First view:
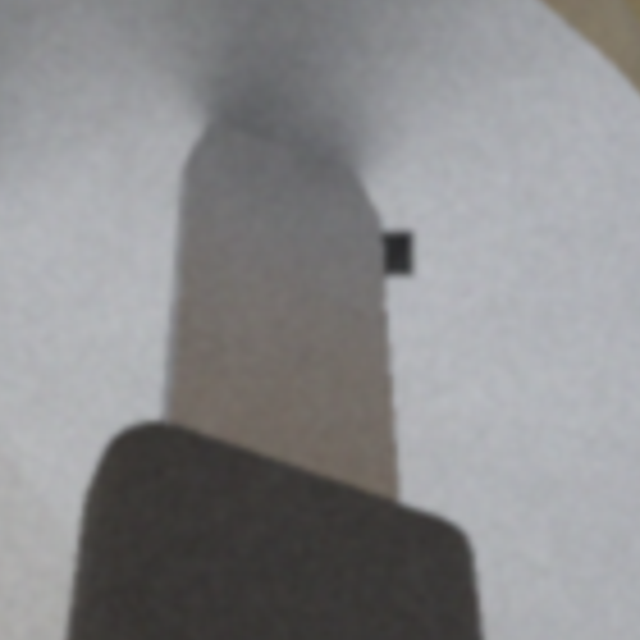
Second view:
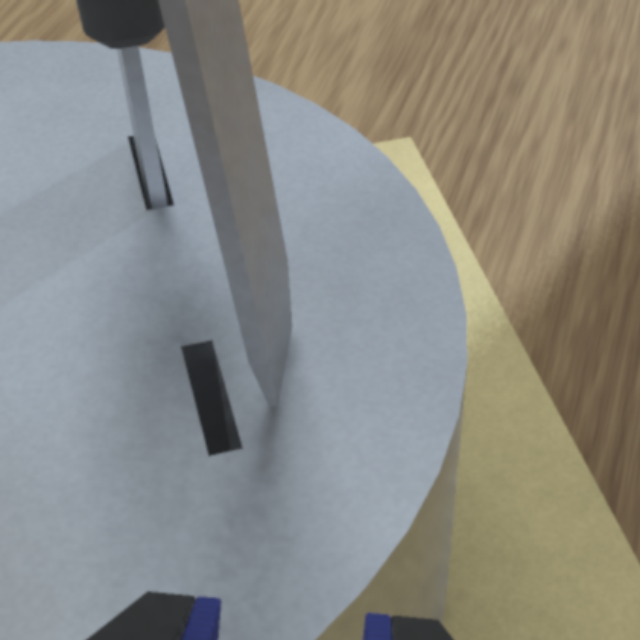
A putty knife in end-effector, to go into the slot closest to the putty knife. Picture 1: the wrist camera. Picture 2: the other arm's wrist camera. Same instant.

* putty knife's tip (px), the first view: (281, 152)
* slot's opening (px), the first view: (306, 254)
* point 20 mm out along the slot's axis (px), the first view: (309, 353)
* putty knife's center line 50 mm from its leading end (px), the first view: (279, 482)
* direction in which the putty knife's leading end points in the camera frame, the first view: [0.00, -0.40, 0.92]
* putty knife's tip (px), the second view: (281, 364)
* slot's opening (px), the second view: (210, 395)
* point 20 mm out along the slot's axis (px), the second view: (184, 243)
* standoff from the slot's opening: 0.3 mm
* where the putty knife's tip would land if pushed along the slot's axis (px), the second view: (281, 367)
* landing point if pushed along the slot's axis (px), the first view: (281, 151)
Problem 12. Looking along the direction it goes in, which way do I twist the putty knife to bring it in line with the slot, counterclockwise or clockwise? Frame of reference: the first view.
Twist it 21° counterclockwise.
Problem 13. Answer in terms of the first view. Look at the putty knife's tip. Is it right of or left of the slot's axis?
left
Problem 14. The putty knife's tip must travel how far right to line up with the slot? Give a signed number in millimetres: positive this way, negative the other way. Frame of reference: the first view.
1.7
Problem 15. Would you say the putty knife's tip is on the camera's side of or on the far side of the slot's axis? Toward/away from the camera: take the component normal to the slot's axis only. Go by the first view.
camera's side
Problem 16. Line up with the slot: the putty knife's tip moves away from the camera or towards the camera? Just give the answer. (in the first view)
away
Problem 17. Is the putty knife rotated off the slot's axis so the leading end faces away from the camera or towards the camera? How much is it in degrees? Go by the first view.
towards, 5°
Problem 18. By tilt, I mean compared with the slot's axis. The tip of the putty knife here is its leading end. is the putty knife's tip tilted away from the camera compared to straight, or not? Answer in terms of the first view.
no
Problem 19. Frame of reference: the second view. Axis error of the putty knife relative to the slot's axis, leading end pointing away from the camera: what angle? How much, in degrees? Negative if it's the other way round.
0
